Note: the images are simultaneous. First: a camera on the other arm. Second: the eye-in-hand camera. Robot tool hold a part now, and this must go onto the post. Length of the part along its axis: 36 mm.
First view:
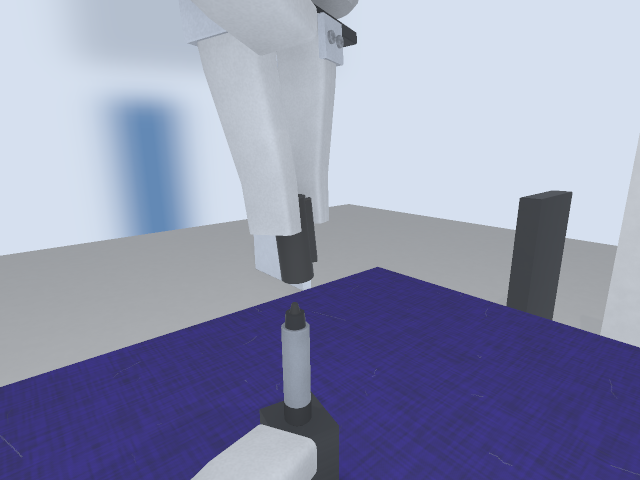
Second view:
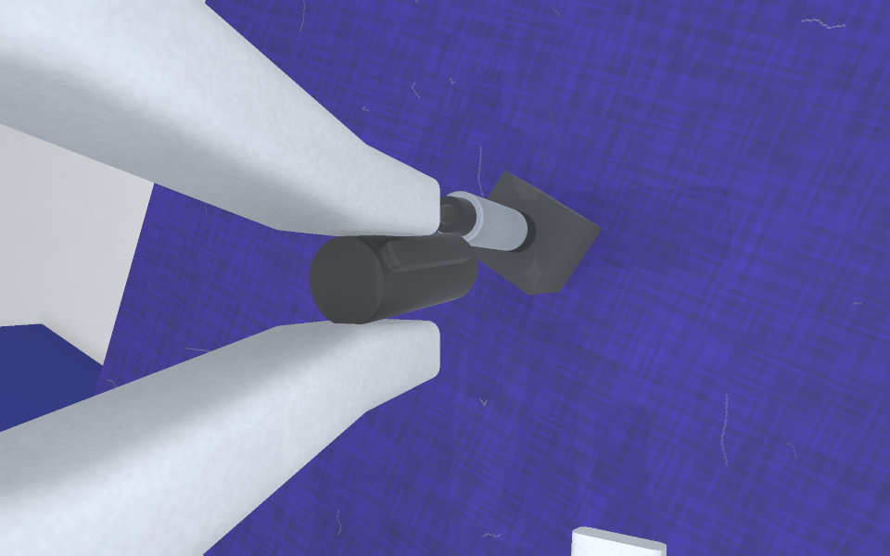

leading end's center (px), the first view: x=297, y=277
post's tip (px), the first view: x=294, y=303
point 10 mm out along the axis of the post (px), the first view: x=294, y=284
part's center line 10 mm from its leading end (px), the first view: x=295, y=256
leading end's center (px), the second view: x=447, y=266
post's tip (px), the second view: x=439, y=212
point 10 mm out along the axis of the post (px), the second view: x=422, y=208
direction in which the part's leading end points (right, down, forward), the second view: [0.45, -0.08, 0.89]
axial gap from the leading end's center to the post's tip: 20 mm
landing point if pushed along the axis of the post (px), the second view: x=479, y=268
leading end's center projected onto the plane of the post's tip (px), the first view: x=298, y=319

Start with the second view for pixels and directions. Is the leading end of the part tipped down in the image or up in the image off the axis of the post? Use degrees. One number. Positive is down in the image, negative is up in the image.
-5.3

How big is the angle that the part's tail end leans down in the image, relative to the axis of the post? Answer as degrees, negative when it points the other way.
5.3

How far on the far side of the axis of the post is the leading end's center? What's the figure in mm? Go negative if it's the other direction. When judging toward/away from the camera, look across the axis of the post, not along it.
-13

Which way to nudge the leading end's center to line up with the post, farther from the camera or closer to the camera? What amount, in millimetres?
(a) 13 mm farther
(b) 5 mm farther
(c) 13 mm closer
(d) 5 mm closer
a

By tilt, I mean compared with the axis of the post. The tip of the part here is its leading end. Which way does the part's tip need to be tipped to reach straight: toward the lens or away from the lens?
Away from the lens, by 2.2°.

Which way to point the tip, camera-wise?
Away from the camera.

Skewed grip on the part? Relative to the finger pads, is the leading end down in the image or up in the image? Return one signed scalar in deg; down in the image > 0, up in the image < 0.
-4.8
